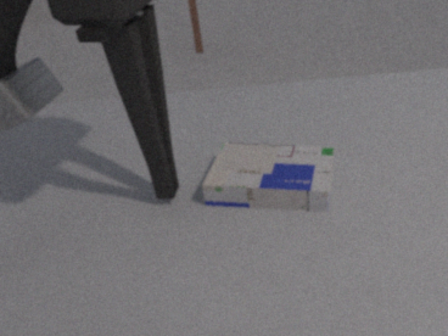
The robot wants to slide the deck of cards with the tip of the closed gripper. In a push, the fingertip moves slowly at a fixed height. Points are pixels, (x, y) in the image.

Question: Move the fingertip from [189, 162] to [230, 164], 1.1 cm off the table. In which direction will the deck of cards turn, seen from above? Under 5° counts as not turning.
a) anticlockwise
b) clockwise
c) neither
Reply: c
